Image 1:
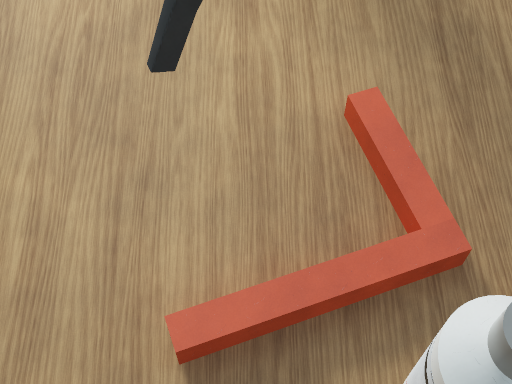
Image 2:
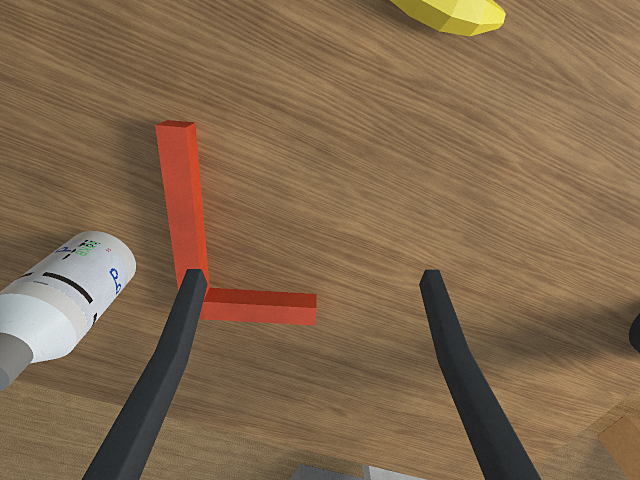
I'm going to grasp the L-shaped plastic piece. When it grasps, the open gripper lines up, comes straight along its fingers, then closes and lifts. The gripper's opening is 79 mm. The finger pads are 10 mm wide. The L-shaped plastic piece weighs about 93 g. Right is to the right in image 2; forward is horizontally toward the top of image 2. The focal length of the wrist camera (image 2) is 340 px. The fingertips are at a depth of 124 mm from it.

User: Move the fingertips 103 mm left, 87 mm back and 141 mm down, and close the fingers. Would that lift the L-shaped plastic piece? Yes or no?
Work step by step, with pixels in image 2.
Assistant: Open fingertips: [146, 268] and [240, 268]
Their height above the table: 8 mm
Way in: clear.
The fingers overlap it by 15 mm from their tips.
Width at the pads: 19 mm
Once gripped, the pads press on it head-on.
Weight: about 93 g
Center of mass: [217, 261]
The pads can hold that.
Answer: Yes

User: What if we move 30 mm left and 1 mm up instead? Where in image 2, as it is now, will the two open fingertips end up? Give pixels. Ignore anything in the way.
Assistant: [119, 279] and [339, 279]

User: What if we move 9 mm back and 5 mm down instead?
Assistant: [212, 289] and [415, 289]

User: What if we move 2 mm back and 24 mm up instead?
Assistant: [183, 327] and [442, 327]

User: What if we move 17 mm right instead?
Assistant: [252, 276] and [467, 277]
